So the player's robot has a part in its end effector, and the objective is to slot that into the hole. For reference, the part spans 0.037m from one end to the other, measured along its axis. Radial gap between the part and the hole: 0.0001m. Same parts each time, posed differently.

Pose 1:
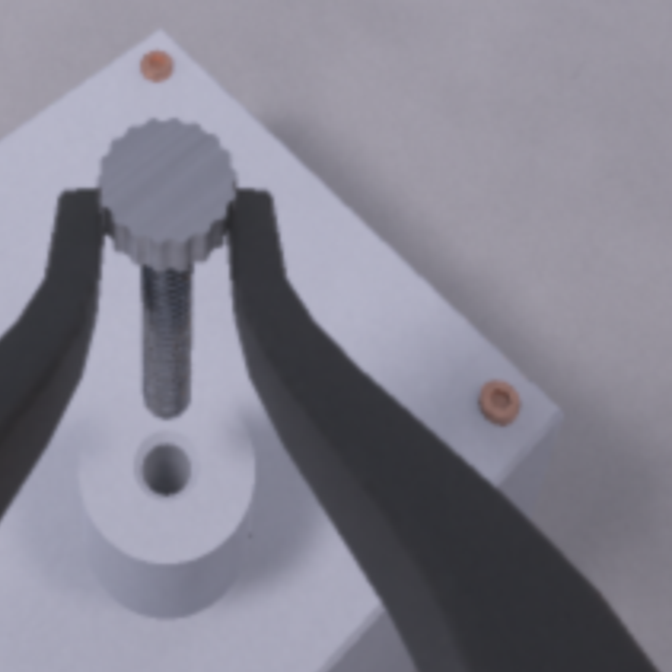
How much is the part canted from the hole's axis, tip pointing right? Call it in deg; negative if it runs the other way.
0
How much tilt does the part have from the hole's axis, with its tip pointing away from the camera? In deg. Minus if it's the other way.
0

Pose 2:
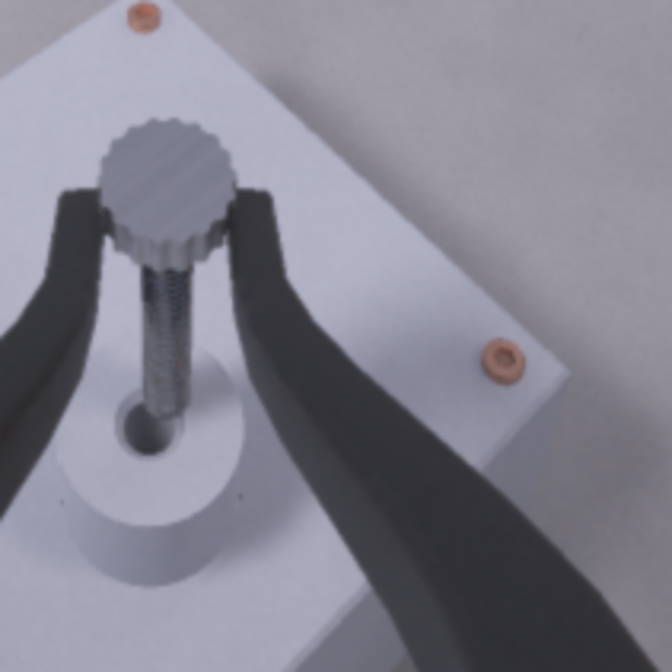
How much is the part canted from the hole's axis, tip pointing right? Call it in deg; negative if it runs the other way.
0
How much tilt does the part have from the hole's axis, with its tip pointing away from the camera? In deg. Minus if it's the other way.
0

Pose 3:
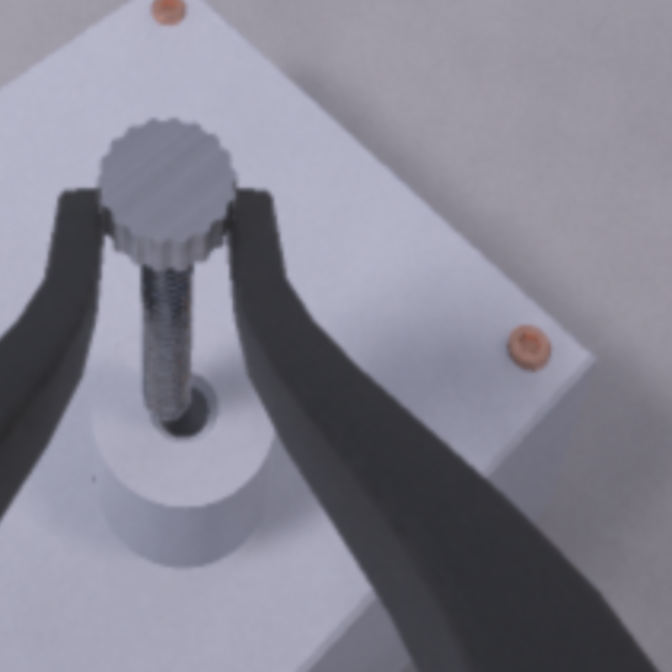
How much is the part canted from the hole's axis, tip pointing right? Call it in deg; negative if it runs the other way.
0
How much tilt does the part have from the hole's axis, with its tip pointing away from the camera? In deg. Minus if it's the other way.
0

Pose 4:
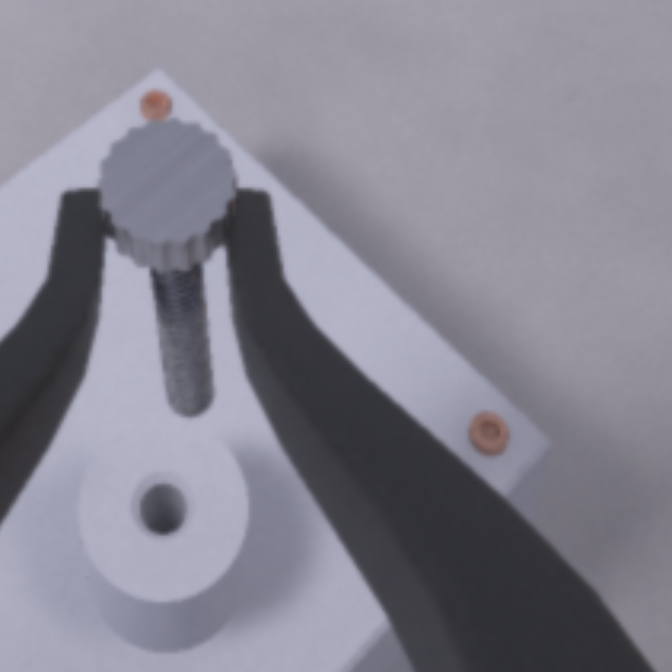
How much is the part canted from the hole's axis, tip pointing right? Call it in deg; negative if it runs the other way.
2
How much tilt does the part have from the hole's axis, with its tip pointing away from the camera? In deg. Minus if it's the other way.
0

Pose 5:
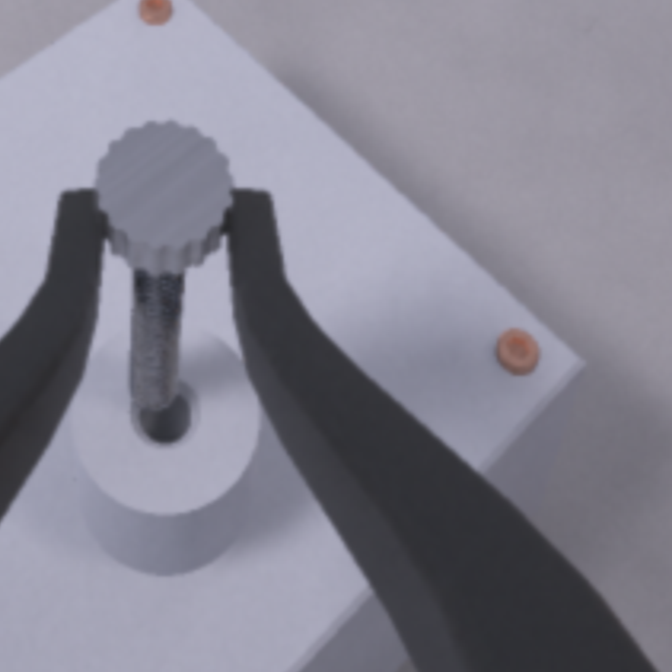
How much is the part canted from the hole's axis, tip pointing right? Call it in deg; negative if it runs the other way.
-2
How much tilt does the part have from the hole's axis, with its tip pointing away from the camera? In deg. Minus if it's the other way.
2

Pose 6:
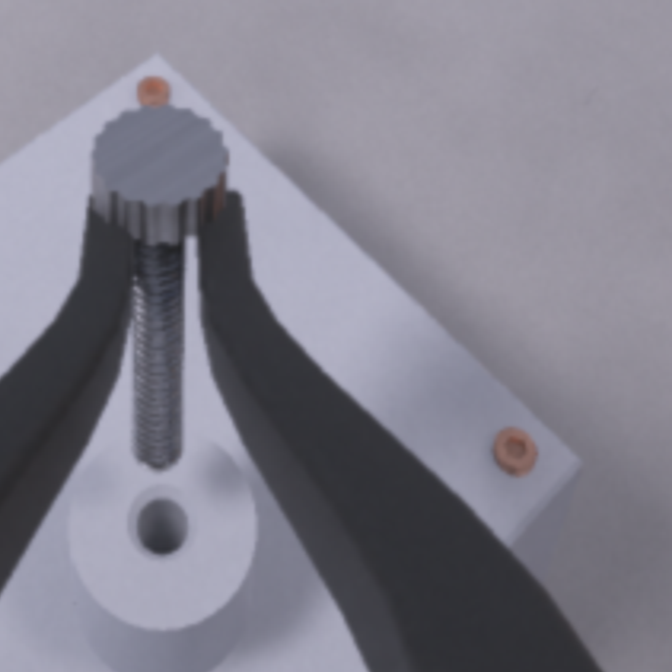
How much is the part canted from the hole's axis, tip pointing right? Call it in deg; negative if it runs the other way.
-1
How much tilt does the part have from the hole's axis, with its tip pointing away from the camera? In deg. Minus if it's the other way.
-12

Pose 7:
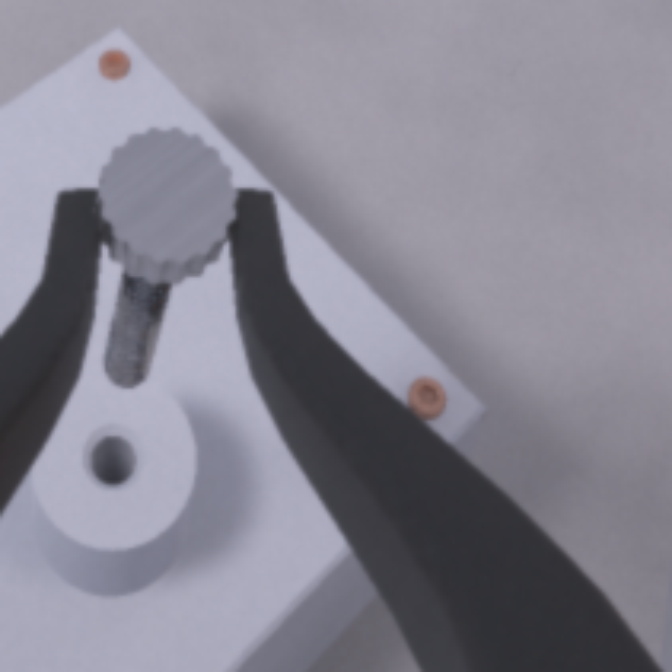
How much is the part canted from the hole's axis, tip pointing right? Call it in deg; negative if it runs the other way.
-4
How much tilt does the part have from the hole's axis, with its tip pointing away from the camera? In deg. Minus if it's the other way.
4
